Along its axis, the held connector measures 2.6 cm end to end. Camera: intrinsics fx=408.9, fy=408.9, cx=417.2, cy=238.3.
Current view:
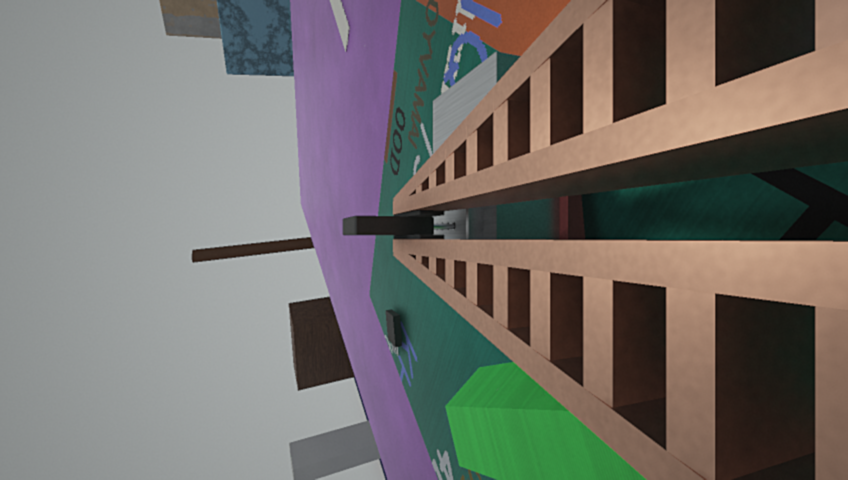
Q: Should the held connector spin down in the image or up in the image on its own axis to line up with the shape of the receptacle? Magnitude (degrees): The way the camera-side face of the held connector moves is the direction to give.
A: 0 degrees
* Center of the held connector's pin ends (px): (444, 227)
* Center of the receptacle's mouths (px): (444, 226)
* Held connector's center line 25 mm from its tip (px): (353, 226)
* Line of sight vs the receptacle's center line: 65 degrees
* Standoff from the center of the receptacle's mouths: 0 mm
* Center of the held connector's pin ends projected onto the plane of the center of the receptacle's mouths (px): (444, 227)
